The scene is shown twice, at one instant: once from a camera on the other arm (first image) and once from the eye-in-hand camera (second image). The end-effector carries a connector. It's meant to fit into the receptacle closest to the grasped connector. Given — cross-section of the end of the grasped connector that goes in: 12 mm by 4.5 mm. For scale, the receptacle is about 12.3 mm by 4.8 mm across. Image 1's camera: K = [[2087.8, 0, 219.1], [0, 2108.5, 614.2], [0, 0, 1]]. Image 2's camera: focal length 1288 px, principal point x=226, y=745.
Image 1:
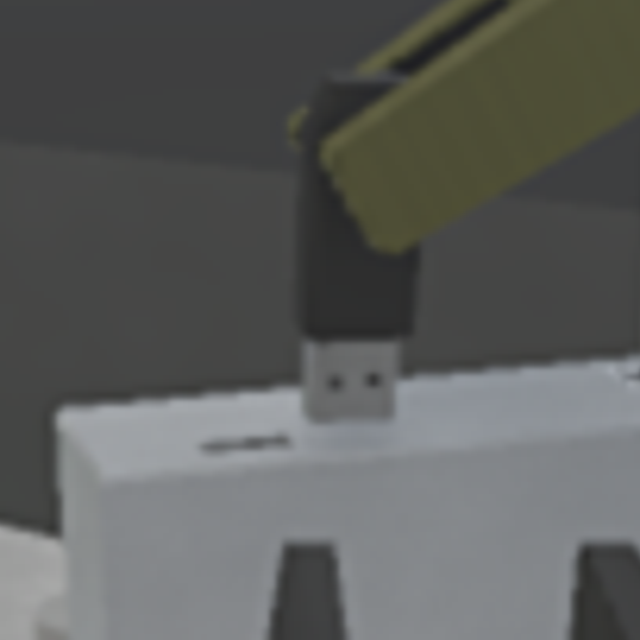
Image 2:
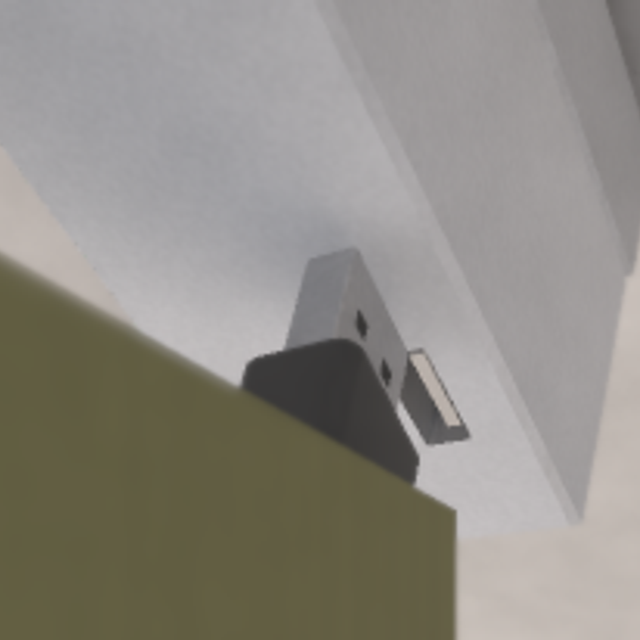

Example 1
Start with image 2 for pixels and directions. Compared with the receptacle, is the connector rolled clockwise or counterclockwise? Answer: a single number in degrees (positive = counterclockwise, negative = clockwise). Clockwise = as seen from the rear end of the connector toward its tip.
-2
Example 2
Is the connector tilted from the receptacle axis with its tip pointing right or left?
left
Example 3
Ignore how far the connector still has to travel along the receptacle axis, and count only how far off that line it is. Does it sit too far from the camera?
No.
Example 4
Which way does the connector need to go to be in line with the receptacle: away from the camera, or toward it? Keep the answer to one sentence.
It needs to go away from the camera.
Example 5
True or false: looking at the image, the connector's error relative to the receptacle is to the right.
False
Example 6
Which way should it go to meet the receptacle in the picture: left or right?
Right
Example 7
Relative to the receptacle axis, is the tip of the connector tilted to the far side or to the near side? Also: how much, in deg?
4 degrees to the far side
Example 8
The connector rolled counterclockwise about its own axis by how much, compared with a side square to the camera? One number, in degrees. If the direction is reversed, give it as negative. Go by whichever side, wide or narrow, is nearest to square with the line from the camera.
33
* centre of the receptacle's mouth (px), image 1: x=246, y=444
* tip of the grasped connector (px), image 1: x=348, y=416
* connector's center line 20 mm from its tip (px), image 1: x=355, y=271
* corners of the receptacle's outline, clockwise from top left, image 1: x=197, y=443, x=285, y=434, x=295, y=445, x=205, y=453
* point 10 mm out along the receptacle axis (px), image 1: x=244, y=371
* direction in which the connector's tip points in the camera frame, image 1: [-0.02, 0.90, 0.43]
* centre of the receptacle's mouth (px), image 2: x=425, y=399
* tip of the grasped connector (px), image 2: x=359, y=307
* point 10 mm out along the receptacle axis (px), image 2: x=403, y=484
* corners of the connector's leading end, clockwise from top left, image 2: x=306, y=257, x=357, y=243, x=410, y=353, x=362, y=364
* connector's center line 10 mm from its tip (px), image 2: x=339, y=393
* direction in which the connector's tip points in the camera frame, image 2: [0.21, -0.86, 0.47]
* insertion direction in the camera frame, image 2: [0.26, -0.87, 0.41]
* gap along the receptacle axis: 3 mm
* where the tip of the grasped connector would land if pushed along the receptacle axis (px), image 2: x=366, y=284
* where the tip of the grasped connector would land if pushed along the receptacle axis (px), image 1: x=348, y=435
